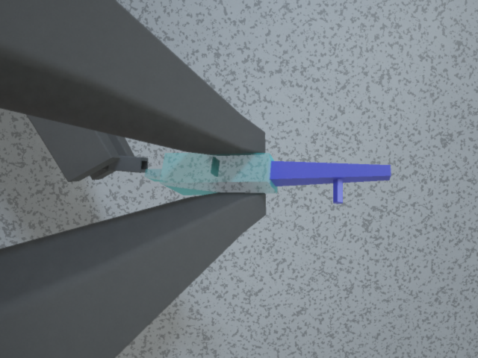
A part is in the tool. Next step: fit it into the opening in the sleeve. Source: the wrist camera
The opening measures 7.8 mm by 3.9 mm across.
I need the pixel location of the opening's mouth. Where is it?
x=144, y=165

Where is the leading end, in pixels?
x=149, y=175

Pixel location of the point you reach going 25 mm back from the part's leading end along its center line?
x=200, y=174

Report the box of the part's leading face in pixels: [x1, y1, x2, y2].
[144, 169, 155, 181]

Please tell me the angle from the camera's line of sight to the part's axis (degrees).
53°

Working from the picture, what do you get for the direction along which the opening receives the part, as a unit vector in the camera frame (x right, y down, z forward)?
[-1.00, -0.08, 0.00]

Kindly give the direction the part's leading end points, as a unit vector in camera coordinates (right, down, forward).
[-0.94, 0.01, 0.35]

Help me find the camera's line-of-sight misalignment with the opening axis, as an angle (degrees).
72°

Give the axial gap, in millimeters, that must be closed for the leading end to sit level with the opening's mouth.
3.7 mm

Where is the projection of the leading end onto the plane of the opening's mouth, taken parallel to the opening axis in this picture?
x=141, y=174

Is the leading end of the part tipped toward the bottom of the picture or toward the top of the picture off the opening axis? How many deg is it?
Down, 5°

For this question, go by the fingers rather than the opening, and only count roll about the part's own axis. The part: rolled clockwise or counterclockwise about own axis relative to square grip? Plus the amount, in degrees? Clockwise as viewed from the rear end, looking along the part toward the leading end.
Unclear from this view: probably between 27° clockwise and 1° counterclockwise. I'd look again from closer, or from another side.

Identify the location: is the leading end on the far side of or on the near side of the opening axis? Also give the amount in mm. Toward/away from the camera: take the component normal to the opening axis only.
Near side, 2.8 mm

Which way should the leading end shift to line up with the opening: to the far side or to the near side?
Far side

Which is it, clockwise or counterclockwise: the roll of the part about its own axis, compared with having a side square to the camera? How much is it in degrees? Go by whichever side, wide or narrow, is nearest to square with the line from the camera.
Hard to tell from this view: somewhere between 28° clockwise and 0°. I'd look again from closer, or from another side.

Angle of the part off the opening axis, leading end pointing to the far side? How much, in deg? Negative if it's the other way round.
20

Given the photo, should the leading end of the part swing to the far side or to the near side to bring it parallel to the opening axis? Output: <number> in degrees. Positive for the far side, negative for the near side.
-20

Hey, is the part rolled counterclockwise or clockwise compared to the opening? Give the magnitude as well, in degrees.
Hard to tell from this view: somewhere between 31° clockwise and 2° clockwise. I'd look again from closer, or from another side.
